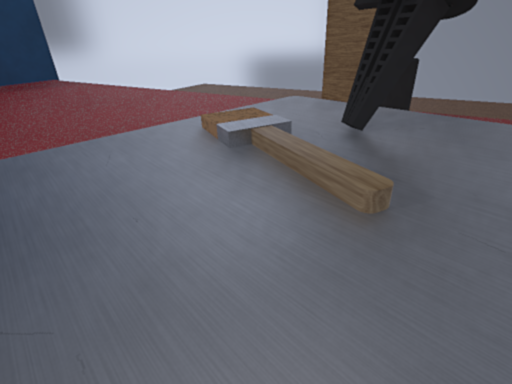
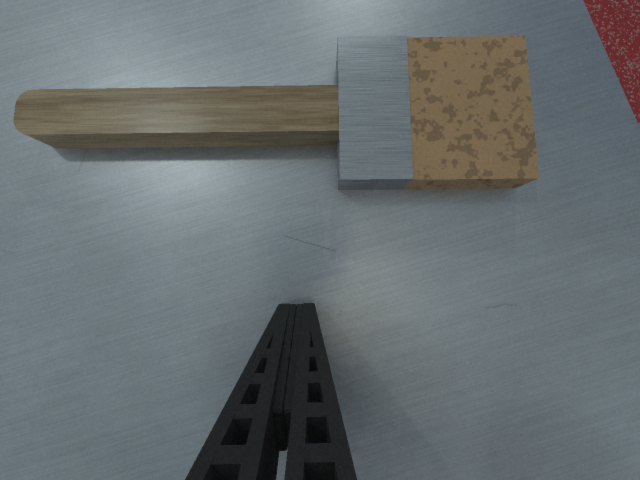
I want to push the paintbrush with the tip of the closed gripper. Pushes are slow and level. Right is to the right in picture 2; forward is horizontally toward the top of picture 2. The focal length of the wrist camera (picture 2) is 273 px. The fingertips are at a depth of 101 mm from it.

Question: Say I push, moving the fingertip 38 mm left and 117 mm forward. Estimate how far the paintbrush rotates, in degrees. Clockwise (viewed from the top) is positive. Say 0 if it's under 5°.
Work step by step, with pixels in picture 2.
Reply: The push goes from [297, 319] to [210, 32].
In picture 2, it goes mostly up.
The center of mass is at [334, 116].
The push's line passes left of the center of mass.
Pushing up, left of the center of mass, turns it clockwise.
Answer: 31
